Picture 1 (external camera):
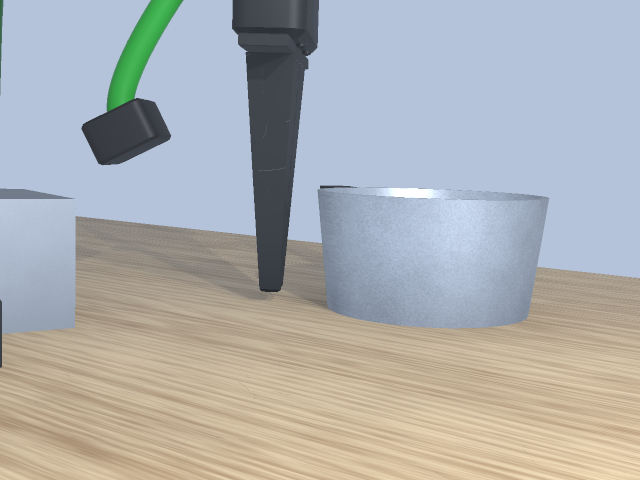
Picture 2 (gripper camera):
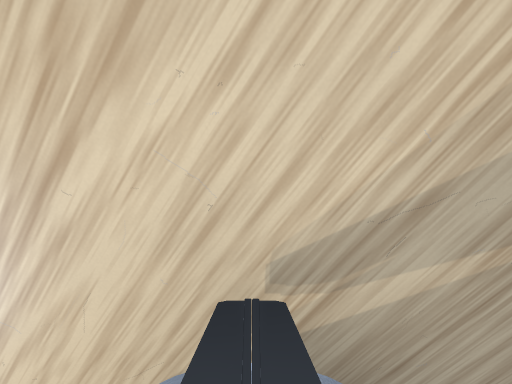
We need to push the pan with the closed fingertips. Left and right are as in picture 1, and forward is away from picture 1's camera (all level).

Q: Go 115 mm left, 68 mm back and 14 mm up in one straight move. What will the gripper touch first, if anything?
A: The solid steel block
